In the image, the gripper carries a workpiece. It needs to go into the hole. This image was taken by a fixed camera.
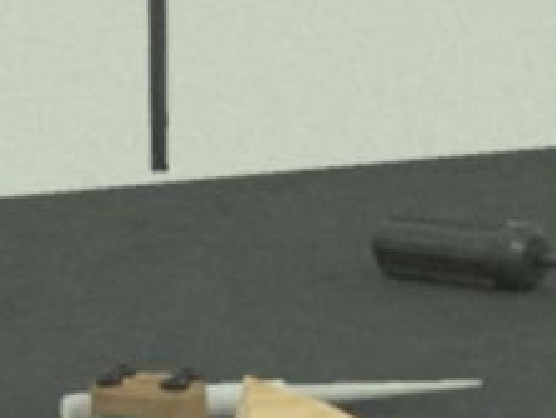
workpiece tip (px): (159, 172)
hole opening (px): (147, 381)
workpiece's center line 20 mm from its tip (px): (158, 82)
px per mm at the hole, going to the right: 4.5
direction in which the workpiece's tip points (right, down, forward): [0.02, 0.99, 0.15]
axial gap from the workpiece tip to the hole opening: 45 mm
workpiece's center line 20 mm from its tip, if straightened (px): (157, 82)

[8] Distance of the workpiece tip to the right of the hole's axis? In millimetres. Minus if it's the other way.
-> 4

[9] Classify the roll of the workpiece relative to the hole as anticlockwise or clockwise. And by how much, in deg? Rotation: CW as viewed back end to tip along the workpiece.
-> Unclear from this view: somewhere between 15° clockwise and 46° anticlockwise. I'd look again from closer, or from another side.

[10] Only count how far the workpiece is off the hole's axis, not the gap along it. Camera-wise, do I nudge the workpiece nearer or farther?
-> nearer
